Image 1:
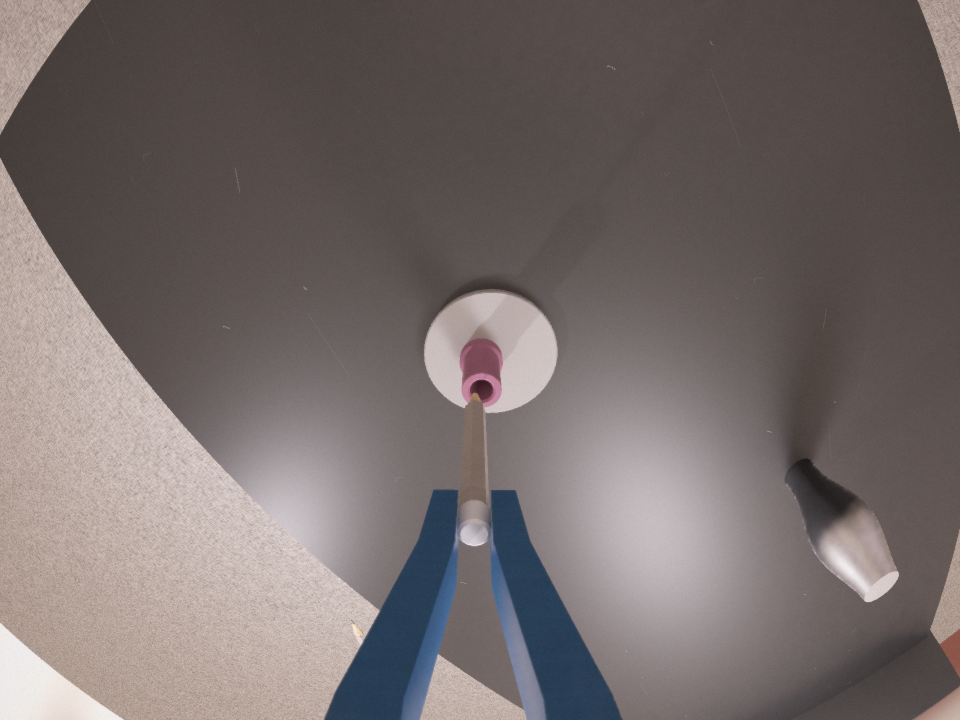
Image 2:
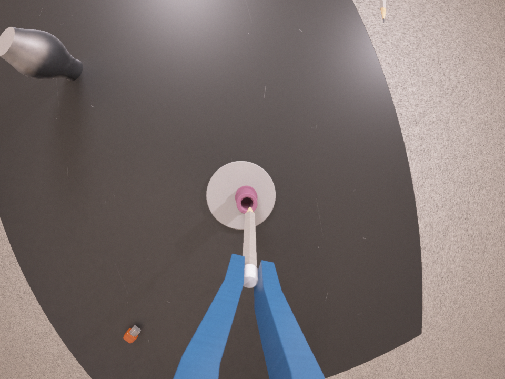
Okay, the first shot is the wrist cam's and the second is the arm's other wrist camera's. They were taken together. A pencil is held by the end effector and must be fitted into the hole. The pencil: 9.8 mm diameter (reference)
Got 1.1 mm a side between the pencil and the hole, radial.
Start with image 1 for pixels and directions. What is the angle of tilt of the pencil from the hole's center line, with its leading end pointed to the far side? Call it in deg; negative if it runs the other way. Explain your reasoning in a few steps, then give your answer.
If it were straight, the pencil would be seen about 29° from end-on
It's seen about 21° from end-on
Its rear end leans 29 - 21 = 8° to the near side, so its leading end points to the far side
Answer: +8

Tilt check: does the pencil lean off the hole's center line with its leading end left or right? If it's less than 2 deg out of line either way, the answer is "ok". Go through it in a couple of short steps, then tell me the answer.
Leading end at (475, 391)
50 mm back along its center line: (474, 434)
If it were straight, that would be at (474, 450)
The difference has a component of 0.2 px right
At about 2.44 px/mm, that's 0.2 / 2.44 = 0.1 mm
Its rear end leans asin(0.1 / 50) = 0° that way
Answer: ok
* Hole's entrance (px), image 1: (481, 390)
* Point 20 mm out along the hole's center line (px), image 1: (481, 411)
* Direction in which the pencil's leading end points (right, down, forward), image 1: [-0.01, -0.29, 0.96]
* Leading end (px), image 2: (249, 206)
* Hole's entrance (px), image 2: (247, 203)
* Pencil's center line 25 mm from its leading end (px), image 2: (249, 216)
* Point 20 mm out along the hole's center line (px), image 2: (247, 208)
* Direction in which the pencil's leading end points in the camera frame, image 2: [-0.01, -0.29, 0.96]
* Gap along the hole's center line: 3.1 mm
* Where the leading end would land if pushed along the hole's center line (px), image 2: (249, 205)
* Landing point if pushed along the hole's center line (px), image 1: (475, 388)

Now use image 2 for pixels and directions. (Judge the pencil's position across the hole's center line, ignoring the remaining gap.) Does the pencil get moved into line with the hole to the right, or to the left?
left

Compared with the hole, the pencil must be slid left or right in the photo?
Left
